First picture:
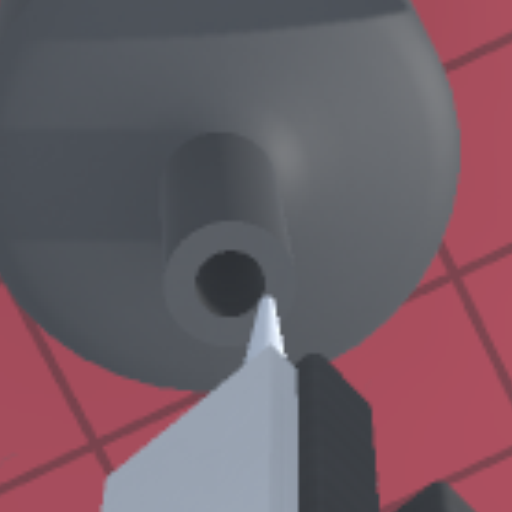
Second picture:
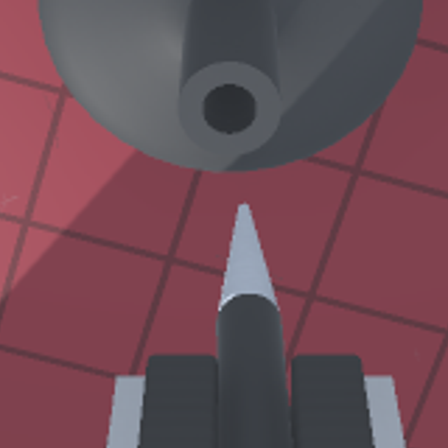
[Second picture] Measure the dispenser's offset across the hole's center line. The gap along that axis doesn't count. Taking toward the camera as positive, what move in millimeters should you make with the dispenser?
4.5 mm

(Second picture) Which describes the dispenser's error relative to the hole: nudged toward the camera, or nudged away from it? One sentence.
It's nudged away from the camera.

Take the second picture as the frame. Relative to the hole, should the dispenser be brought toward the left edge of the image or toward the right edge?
It should be brought toward the left edge.

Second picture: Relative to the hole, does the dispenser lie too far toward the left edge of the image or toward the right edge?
It lies too far toward the right edge.

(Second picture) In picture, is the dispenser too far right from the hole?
Yes

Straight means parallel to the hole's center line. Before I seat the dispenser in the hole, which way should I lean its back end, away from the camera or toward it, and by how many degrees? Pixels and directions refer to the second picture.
Away from the camera, by 5 degrees.
